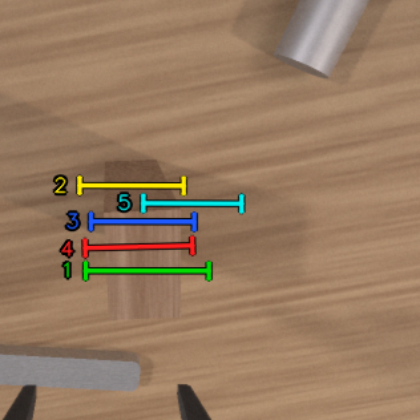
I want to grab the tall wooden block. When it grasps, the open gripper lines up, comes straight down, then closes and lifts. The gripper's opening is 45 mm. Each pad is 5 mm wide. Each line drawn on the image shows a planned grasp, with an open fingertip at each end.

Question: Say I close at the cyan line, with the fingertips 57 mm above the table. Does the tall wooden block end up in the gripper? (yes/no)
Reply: no
